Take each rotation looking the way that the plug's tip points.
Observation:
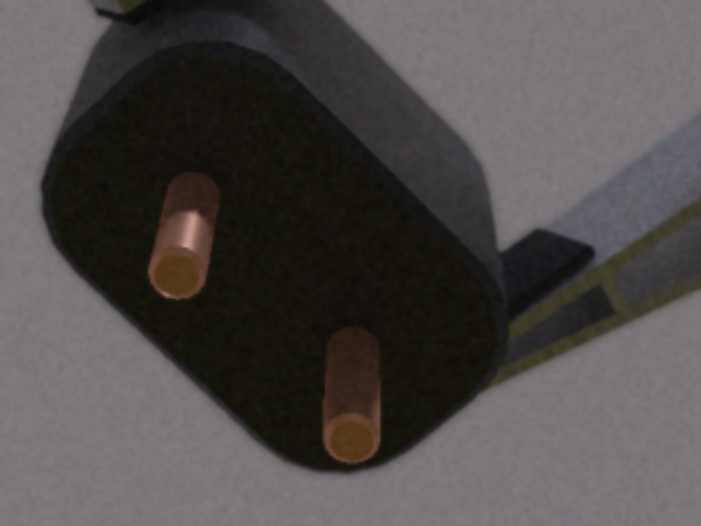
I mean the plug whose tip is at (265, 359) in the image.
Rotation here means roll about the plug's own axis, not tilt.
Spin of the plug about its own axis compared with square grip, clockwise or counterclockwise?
Clockwise
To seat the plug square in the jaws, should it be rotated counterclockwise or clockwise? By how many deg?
16 degrees counterclockwise
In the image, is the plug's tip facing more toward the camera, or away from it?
Toward
